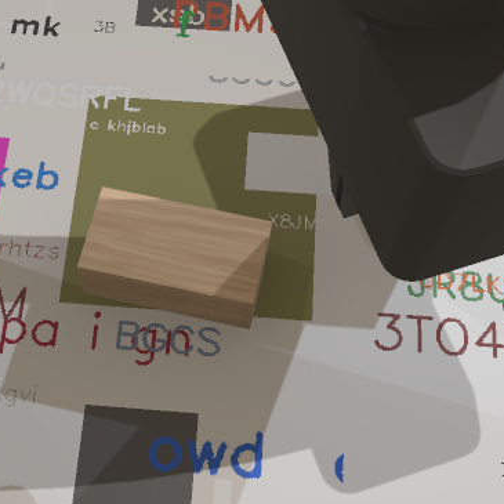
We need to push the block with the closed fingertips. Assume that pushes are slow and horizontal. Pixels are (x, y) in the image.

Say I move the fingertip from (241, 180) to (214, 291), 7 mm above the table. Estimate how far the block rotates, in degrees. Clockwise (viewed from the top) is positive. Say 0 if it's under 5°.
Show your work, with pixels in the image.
In the image, it goes mostly down.
The center of mass is at (176, 258). Projected to the push's height, it's at (176, 263).
The push's line passes right of the center of mass.
Pushing down, right of the center of mass, turns it clockwise.
Answer: 47
